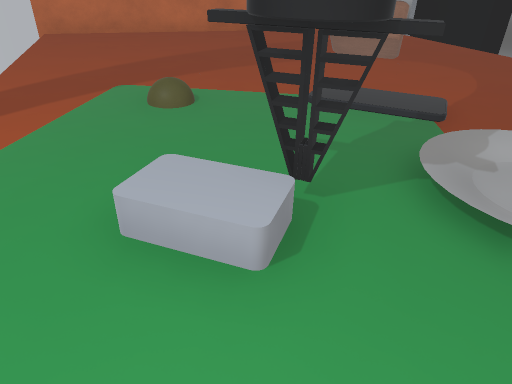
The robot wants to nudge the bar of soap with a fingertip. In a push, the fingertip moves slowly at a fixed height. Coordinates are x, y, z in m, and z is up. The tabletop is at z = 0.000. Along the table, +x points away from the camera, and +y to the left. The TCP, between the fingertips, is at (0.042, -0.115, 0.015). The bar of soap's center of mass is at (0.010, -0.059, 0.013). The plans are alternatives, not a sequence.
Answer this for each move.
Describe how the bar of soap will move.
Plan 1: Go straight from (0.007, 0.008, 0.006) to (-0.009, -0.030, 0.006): It slides, and turns counterclockwise by about 20° (seen from above).
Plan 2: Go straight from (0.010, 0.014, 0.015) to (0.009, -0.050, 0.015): It slides along with almost no turn.
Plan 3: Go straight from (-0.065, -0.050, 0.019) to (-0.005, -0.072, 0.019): It slides, and turns counterclockwise by about 15° (seen from above).
